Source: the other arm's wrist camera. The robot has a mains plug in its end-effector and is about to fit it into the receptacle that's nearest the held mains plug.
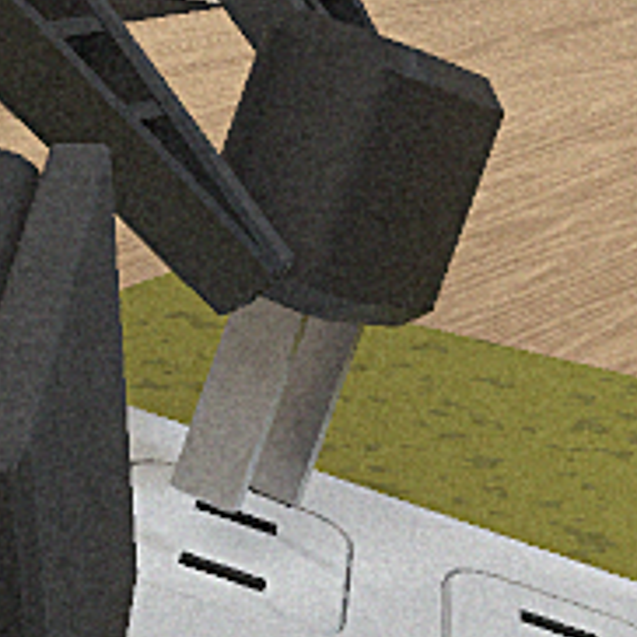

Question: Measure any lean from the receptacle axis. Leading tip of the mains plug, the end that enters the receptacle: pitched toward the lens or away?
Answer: Toward the lens
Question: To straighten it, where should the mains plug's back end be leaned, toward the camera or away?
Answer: It should be leaned toward the camera.
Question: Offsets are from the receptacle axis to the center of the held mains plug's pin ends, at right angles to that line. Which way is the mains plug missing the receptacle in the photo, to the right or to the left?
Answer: It's missing it to the left.
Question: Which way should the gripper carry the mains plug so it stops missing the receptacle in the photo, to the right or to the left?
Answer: It should carry it to the right.
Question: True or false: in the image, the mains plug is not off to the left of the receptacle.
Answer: False
